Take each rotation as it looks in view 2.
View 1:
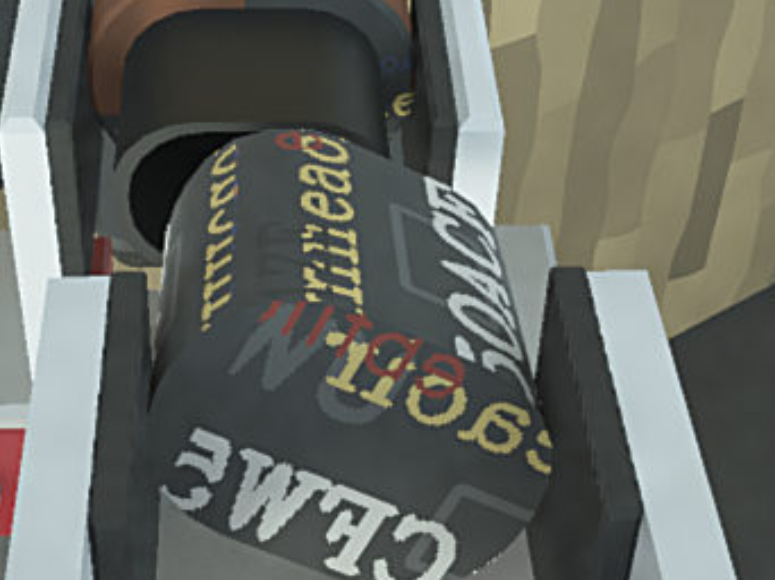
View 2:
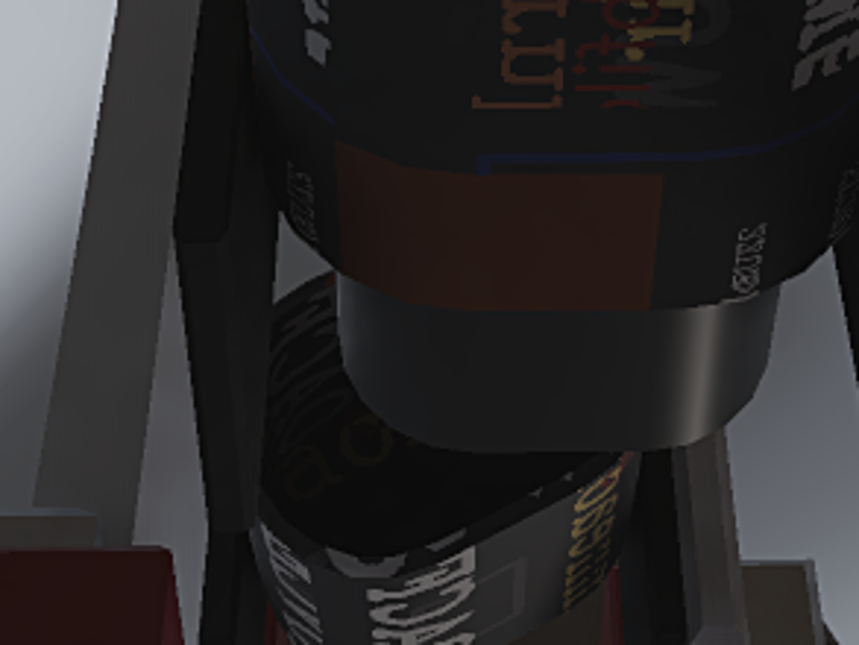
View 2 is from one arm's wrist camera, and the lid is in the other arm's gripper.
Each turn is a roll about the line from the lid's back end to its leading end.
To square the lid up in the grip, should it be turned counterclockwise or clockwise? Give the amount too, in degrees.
27° clockwise
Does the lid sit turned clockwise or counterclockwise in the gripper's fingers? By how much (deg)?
27° counterclockwise
